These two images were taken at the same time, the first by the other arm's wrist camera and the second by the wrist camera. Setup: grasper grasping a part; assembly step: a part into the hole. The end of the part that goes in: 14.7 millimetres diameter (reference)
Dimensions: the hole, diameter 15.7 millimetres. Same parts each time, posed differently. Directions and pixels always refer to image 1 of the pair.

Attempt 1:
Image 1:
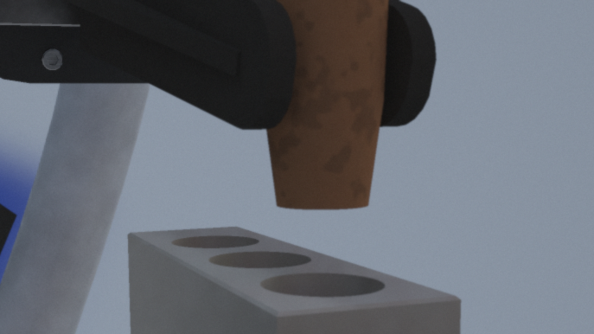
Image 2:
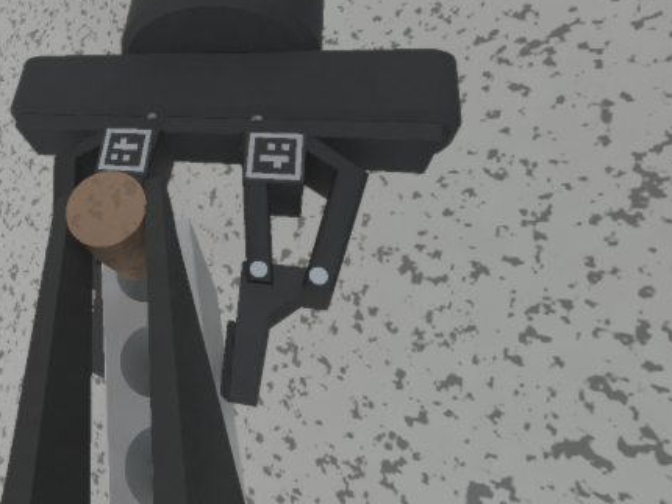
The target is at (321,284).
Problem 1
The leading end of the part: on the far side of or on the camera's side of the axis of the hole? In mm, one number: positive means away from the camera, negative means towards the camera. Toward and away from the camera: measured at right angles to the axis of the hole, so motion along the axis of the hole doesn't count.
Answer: 0
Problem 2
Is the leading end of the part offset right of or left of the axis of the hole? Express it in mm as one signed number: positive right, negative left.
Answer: 0

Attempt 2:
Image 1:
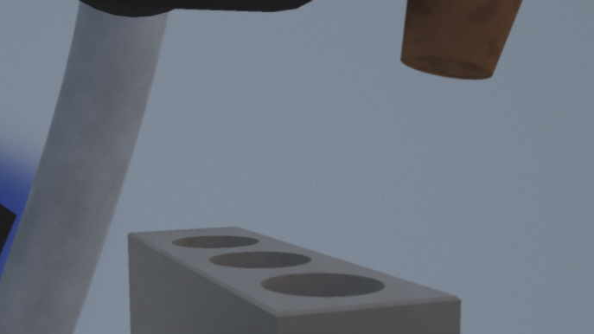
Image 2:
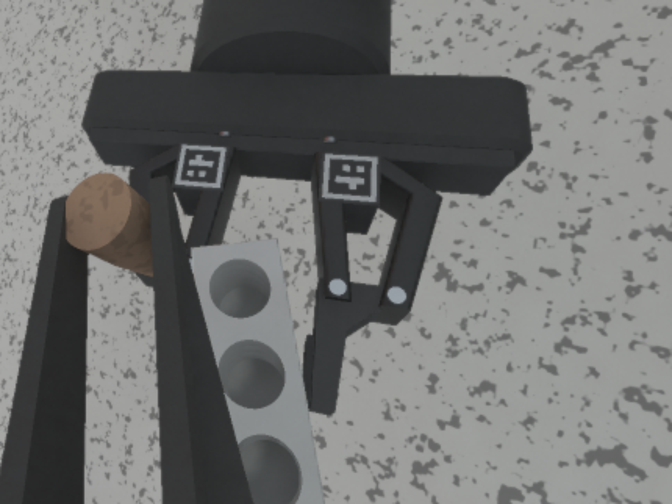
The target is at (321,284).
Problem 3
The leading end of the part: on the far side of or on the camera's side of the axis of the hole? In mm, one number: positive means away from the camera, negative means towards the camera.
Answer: +7
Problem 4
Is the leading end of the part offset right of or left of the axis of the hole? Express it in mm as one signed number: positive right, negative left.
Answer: +15

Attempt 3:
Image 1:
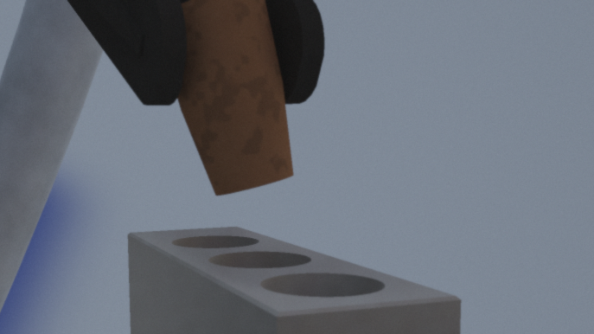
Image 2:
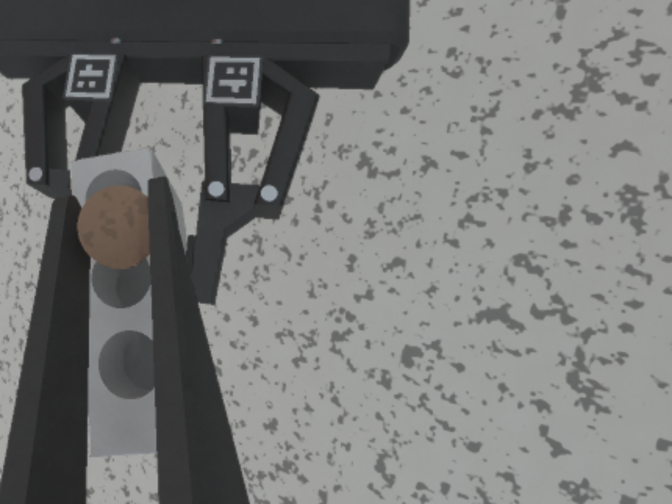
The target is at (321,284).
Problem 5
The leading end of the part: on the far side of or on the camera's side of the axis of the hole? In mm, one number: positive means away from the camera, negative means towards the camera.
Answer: +12
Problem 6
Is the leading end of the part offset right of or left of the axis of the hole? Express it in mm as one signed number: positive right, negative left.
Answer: -9

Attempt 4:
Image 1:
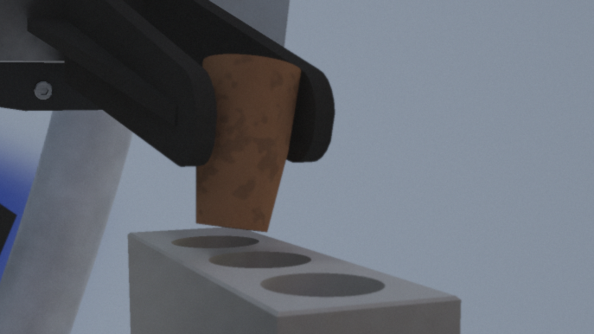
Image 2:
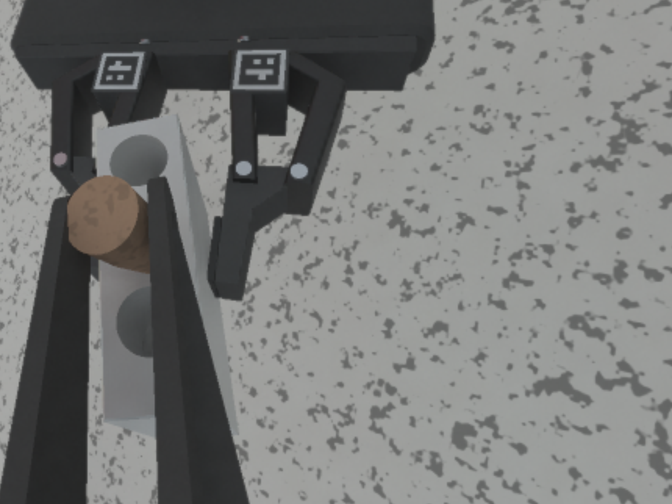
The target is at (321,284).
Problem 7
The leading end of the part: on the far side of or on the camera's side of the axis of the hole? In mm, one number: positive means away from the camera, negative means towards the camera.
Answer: +24
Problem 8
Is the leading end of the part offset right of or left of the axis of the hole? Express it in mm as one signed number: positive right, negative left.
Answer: -13

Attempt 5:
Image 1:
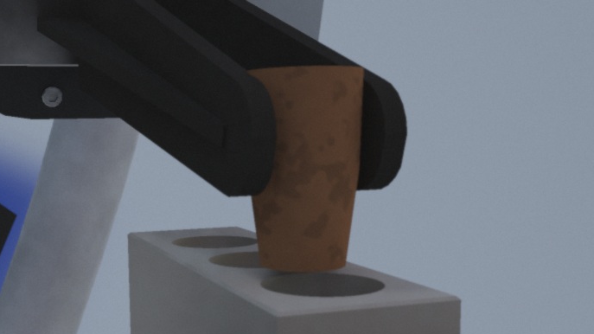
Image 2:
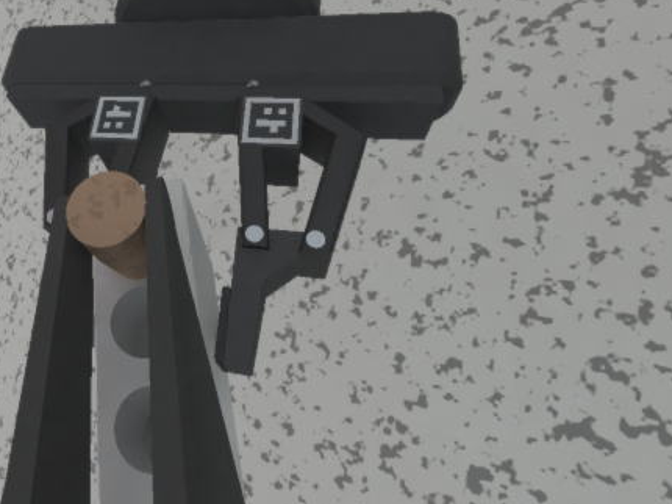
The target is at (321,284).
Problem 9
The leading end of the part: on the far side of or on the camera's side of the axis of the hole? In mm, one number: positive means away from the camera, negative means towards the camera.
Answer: +6
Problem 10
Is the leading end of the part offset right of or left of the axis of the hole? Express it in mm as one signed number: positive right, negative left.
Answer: -2

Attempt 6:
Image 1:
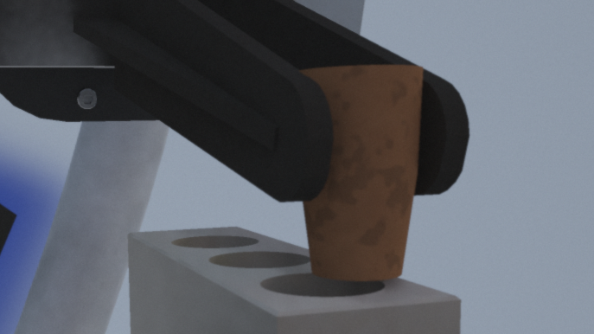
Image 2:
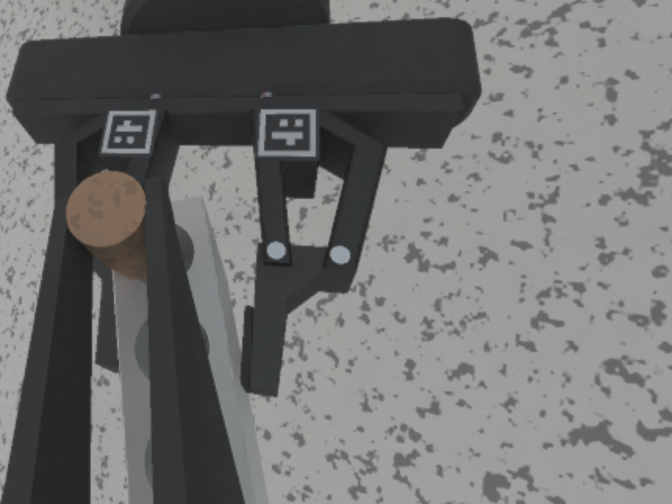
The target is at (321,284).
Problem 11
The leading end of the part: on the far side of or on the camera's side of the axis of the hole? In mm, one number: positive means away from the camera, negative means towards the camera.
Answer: +3
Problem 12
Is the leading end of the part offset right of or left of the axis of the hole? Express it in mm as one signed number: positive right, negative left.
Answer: +4
